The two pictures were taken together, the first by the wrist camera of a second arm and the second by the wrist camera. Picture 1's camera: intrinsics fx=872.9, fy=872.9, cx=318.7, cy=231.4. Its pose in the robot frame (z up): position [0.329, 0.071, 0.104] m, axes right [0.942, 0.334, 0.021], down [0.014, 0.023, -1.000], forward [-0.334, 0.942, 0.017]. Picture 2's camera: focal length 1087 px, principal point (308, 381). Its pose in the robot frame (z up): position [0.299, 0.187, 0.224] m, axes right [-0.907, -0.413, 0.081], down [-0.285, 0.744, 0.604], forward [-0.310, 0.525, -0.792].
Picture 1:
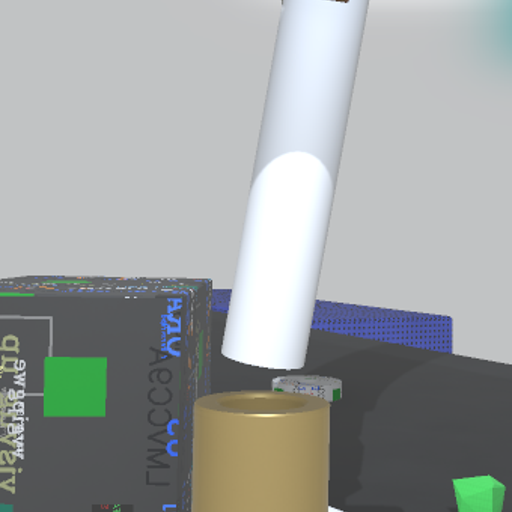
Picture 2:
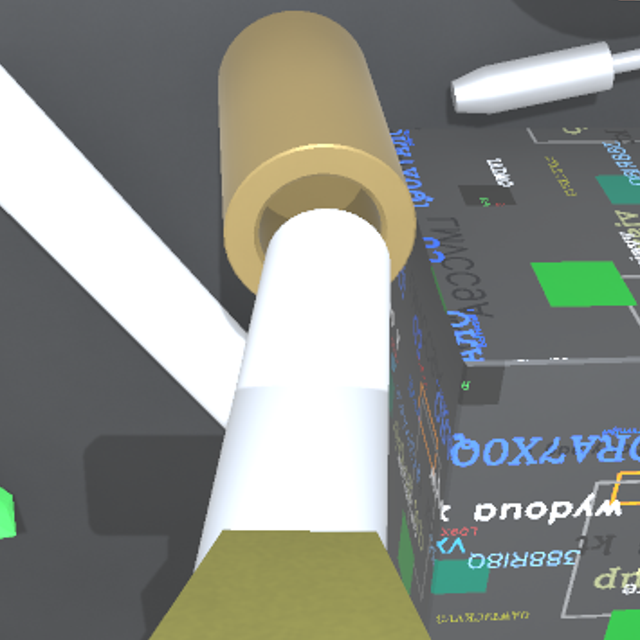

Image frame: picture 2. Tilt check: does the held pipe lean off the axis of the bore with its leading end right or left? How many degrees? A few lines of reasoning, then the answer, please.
Leading end at (327, 266)
50 mm back along its center line: (305, 455)
If it were straight, that would be at (366, 478)
The difference has a component of 55.8 px left
At about 8.24 px/mm, that's 55.8 / 8.24 = 6.8 mm
Its rear end leans asin(6.8 / 50) = 8° that way, so its leading end points right
Answer: 8 deg right

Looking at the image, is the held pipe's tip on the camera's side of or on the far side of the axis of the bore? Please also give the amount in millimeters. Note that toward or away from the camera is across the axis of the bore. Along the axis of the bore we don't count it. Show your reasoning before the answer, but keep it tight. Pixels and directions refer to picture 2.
Picture 2: leading end at (327, 266), bore at (320, 234)
Picture 1: leading end at (262, 358), bore at (262, 401)
Let g be the gap along the axis, d the offset away from picture 2's camera, and s the offset to the right in picture 2
s ≈ 0.2 mm
In picture 2 it looks 5.2 mm out along the axis: 0.5 g + 0.87 d = 5.2
In picture 1 it looks 10.1 mm out along the axis: 0.98 g + 0.17 d - 0.03 s = 10.1
Solving: g = 10.3 mm, d = 0.1 mm
Answer: 0.1 mm to the far side

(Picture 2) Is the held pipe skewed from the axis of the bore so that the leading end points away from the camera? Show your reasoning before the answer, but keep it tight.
If it were straight, the held pipe would be seen about 32° from end-on
It's seen about 27° from end-on
Its rear end leans 32 - 27 = 5° towards the camera, so its leading end points away from the camera
Answer: yes
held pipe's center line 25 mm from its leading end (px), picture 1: (280, 254)
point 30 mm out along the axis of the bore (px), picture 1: (265, 275)
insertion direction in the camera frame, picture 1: [-0.02, 1.00, -0.02]
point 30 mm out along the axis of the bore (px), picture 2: (339, 337)
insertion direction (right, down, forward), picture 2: [-0.08, -0.60, 0.79]
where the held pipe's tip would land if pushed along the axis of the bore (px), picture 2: (321, 234)
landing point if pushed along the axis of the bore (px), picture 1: (261, 401)

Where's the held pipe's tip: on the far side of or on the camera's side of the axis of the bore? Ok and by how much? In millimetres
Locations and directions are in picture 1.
0.0 mm
